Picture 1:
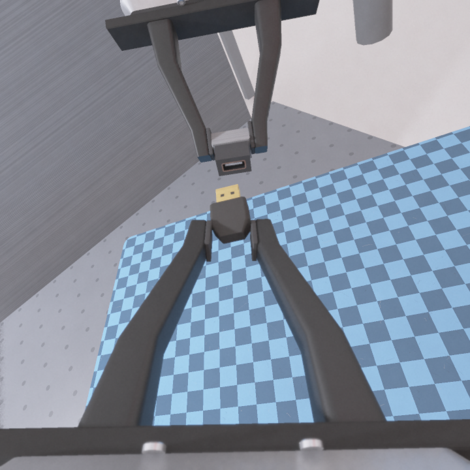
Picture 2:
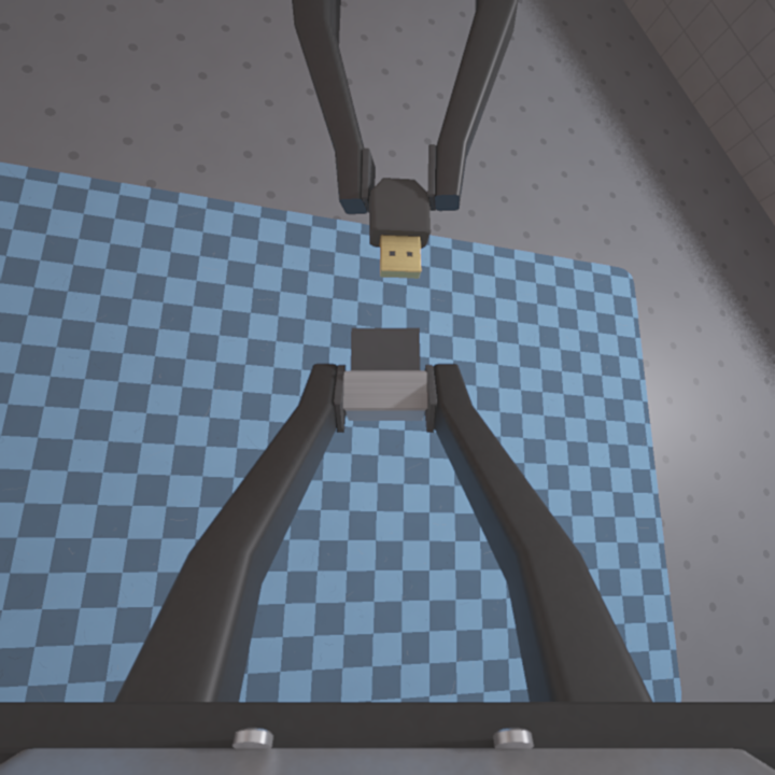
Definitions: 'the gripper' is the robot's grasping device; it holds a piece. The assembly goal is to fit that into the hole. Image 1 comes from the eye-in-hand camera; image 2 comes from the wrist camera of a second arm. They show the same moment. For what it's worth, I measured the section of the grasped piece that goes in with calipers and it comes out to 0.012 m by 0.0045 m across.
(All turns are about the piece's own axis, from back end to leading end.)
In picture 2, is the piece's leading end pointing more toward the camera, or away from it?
toward

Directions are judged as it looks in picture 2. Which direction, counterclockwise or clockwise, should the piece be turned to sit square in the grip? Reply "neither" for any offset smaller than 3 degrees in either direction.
counterclockwise

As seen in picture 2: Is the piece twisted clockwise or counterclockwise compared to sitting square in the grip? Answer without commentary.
clockwise
